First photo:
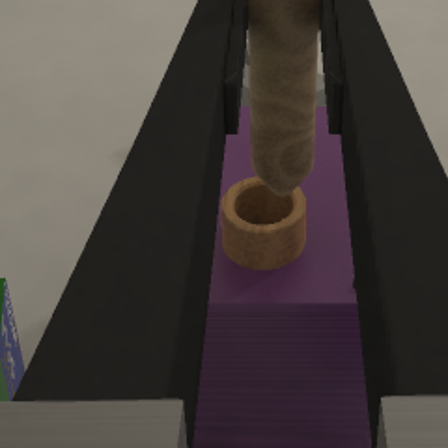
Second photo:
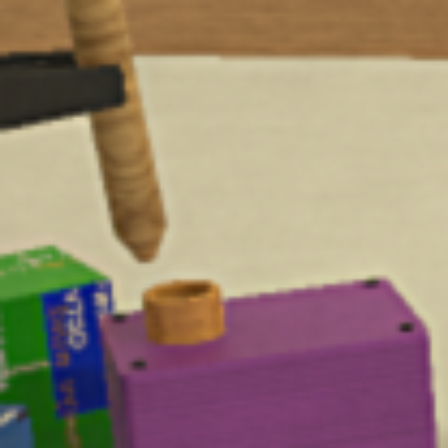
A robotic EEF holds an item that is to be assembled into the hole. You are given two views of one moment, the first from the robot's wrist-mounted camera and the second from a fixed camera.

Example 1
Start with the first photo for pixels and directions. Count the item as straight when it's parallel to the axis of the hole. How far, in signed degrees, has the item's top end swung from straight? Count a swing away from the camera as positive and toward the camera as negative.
-5.3°
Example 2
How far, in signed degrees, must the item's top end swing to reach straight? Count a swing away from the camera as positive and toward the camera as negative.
+5.3°
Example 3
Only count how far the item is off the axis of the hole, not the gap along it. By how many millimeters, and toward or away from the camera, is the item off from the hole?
8.7 mm toward the camera.
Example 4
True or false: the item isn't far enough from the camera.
True
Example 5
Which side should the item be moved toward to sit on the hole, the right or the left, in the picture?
left
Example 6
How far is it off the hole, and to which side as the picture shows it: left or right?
4.5 mm to the right
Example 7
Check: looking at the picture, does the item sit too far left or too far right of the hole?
Too far right
